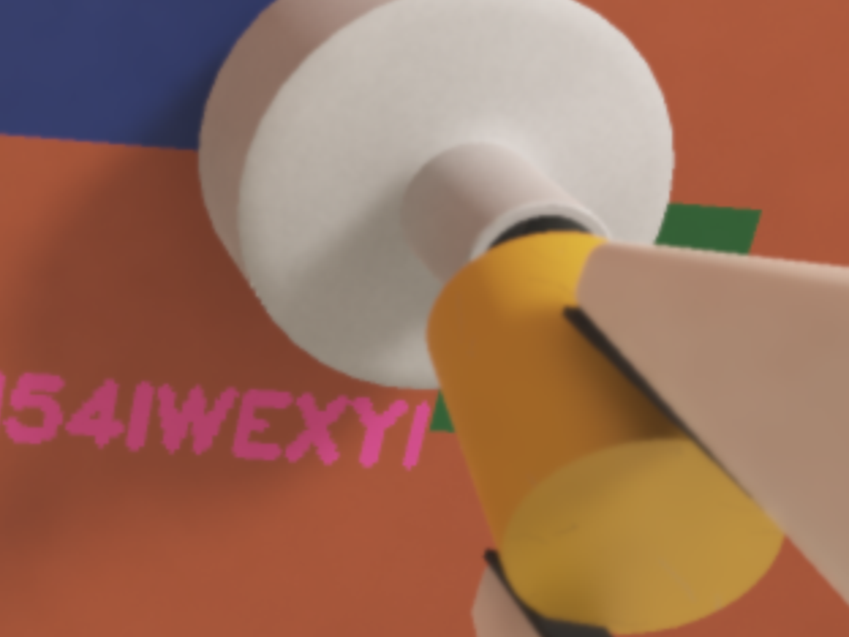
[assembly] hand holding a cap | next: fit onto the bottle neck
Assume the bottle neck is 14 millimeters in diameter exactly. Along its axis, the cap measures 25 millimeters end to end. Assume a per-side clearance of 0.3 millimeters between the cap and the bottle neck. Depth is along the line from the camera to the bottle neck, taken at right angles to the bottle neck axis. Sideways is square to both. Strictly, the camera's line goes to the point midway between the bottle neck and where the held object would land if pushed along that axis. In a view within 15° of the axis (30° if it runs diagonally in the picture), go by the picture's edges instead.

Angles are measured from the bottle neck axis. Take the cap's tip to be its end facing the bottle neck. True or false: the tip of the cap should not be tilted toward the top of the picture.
True

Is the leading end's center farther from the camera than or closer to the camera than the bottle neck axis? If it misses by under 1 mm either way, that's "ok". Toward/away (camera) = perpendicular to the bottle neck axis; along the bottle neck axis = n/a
closer

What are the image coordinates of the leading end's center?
(542, 323)

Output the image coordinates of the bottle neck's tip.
(539, 273)

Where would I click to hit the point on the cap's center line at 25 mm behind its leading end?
(641, 539)

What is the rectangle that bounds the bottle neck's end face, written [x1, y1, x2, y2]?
[462, 202, 617, 343]

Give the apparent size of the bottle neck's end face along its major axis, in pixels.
162 px

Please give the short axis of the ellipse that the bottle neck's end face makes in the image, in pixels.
134 px

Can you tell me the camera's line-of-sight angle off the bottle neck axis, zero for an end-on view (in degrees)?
34°

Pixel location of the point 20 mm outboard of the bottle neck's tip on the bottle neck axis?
(650, 377)

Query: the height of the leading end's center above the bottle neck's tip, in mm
11.3 mm

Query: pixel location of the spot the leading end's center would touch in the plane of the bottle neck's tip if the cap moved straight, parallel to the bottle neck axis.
(487, 268)

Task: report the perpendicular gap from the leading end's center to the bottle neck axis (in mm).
4.8 mm
